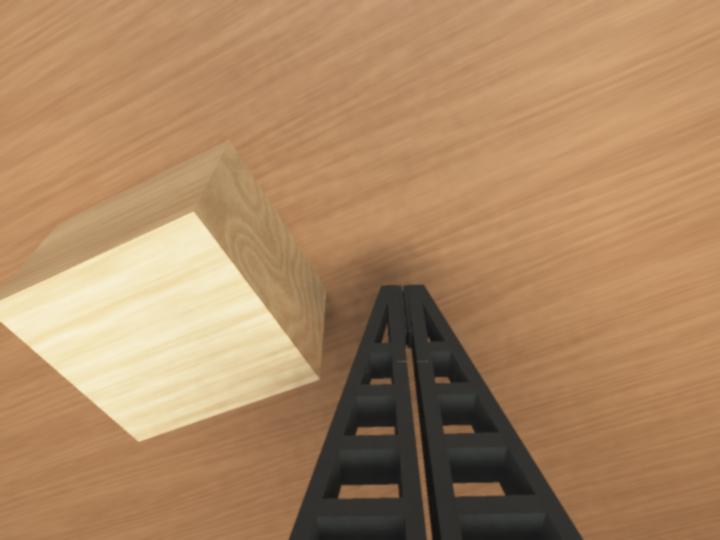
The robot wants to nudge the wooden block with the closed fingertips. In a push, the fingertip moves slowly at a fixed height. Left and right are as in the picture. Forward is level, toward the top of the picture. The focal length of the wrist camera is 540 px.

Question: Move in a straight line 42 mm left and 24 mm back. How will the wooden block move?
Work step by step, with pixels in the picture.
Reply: The push goes from [402, 293] to [257, 356].
In the picture, it goes mostly left.
The center of mass is at [182, 296]. Projected to the push's height, it's at [169, 326].
The push's line passes below the center of mass.
Pushing left, below the center of mass, turns it clockwise.
Answer: It slides, and turns clockwise by about 20° (seen from above).

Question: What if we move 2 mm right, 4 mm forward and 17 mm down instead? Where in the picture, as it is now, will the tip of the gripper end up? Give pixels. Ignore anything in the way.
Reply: [406, 247]
